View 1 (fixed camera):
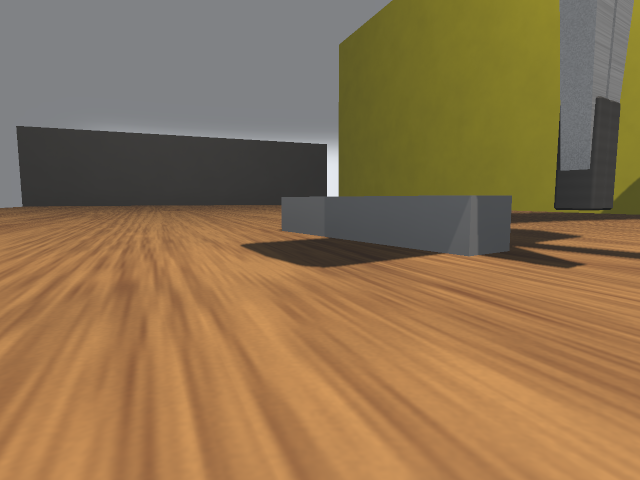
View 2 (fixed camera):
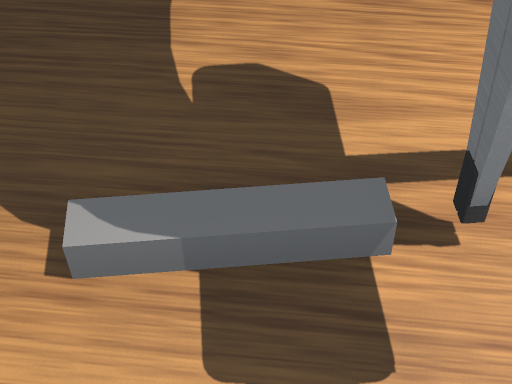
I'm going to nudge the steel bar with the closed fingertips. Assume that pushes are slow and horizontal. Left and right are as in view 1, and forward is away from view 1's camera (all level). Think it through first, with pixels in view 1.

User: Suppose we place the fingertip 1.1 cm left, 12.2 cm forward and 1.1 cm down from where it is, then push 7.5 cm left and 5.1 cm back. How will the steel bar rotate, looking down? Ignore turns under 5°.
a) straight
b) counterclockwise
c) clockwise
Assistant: Center of mass: [368, 217]
Path: [422, 223] to [286, 230]
Looking along the push, its line passes 1.3 cm right of the center of mass.
Pushing on the right turns it counterclockwise.
Answer: b
